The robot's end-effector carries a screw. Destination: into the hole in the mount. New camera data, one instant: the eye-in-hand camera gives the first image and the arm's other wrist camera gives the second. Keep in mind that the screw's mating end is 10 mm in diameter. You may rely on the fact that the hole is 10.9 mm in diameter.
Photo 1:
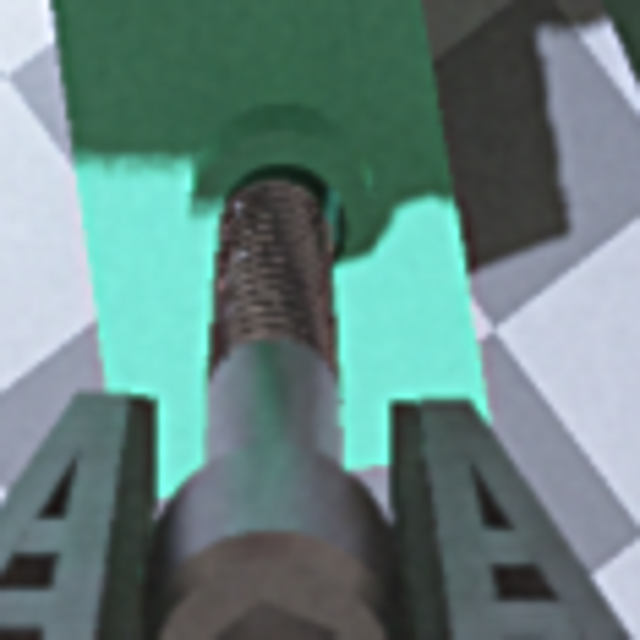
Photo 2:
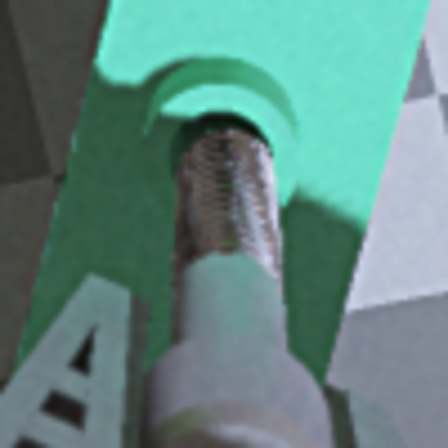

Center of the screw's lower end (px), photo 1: (273, 235)
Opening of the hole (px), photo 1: (282, 228)
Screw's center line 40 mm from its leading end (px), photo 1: (273, 592)
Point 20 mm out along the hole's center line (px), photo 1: (284, 359)
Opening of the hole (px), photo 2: (220, 160)
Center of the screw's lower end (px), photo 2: (226, 174)
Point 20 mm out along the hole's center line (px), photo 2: (215, 285)
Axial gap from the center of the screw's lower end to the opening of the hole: 1.6 mm
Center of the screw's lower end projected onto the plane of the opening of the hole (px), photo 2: (226, 165)
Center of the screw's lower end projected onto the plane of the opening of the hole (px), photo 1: (273, 226)
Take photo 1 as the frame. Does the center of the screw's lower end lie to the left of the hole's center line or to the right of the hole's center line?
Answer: Left
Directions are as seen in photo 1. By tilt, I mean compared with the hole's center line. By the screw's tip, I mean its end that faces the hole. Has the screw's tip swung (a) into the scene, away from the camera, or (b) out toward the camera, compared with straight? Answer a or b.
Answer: b
